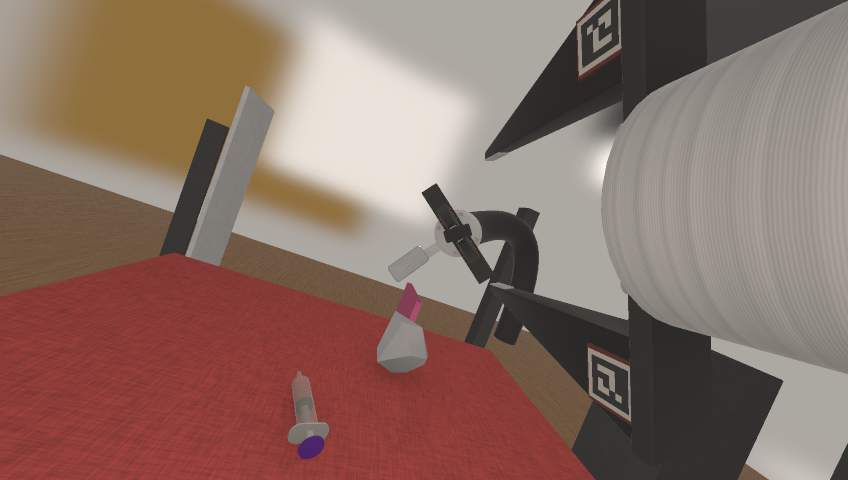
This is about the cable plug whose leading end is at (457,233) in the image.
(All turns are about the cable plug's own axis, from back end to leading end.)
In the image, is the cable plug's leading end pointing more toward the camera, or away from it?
toward
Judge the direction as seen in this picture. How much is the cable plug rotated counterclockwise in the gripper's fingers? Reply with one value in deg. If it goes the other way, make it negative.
-15
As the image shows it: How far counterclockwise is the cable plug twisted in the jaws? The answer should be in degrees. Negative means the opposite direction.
-15
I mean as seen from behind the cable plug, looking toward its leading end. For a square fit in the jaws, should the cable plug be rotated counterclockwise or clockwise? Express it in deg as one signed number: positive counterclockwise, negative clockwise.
-15
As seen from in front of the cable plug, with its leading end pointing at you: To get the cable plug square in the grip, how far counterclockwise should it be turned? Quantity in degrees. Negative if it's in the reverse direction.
15
